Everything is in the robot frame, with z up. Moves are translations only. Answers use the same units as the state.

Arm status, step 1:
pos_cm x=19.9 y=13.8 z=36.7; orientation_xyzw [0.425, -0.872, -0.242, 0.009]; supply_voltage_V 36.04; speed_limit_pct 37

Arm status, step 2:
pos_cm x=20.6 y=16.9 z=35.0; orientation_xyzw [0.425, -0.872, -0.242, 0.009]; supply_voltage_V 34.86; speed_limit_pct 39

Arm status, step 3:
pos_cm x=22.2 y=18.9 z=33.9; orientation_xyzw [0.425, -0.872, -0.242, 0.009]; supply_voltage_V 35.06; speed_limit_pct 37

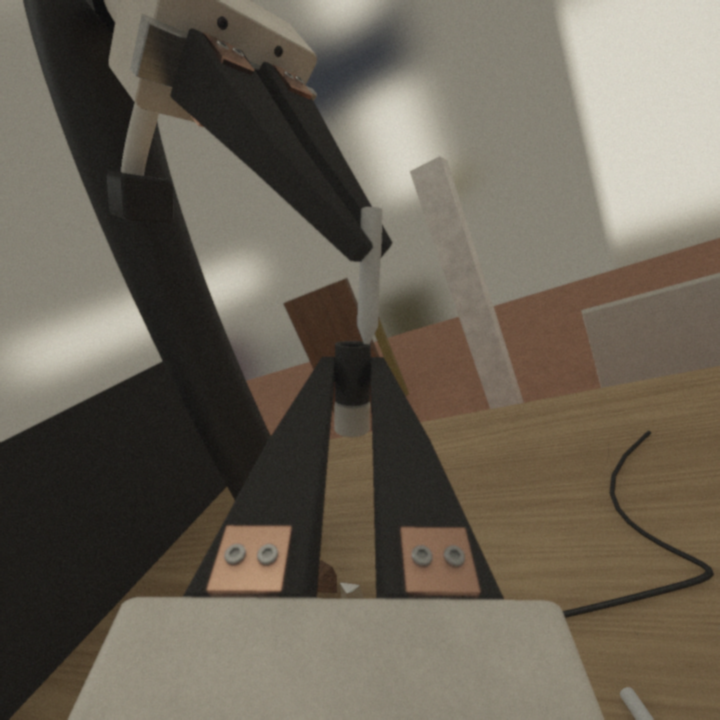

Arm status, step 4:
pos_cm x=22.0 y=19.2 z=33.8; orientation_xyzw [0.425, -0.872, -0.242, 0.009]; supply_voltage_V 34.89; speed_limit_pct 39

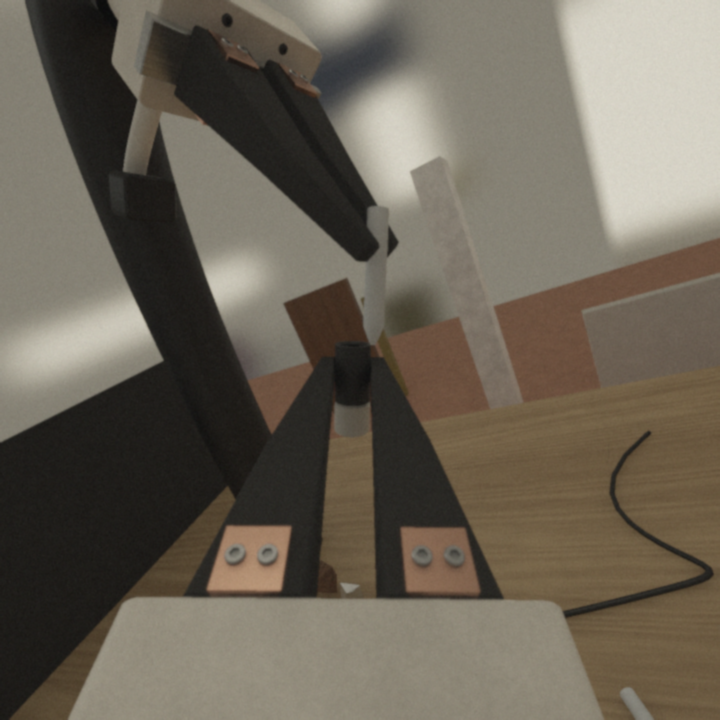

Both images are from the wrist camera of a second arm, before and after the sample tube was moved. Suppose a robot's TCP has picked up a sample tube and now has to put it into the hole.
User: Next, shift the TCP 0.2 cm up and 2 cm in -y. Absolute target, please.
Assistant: x=22.0 y=17.2 z=34.0

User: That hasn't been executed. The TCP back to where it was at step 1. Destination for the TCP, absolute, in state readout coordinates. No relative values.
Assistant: x=19.9 y=13.8 z=36.7
